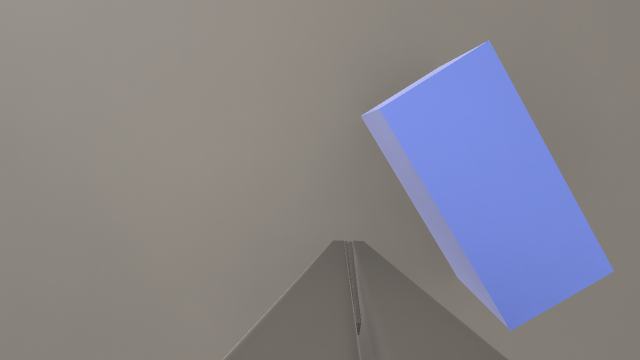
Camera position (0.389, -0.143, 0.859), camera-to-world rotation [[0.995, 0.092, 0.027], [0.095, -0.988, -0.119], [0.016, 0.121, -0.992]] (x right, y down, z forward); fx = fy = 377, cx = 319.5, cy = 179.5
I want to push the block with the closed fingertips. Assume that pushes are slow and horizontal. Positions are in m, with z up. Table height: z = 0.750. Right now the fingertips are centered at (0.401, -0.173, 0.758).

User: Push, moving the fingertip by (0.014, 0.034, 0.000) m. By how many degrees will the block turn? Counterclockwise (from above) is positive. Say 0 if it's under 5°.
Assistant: -22

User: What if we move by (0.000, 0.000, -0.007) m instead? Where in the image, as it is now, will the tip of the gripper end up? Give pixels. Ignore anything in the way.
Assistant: (345, 240)

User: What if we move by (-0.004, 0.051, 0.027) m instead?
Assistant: (364, 28)

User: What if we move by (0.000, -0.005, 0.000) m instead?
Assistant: (345, 263)
